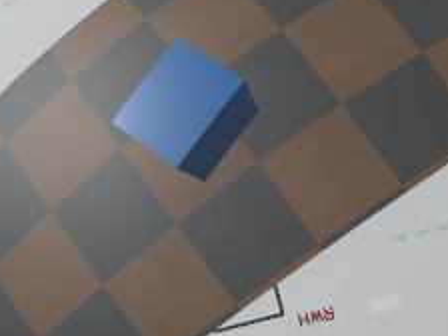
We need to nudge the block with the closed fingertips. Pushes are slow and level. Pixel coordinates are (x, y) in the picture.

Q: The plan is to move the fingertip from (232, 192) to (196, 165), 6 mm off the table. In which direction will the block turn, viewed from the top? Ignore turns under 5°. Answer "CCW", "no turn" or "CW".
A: CW
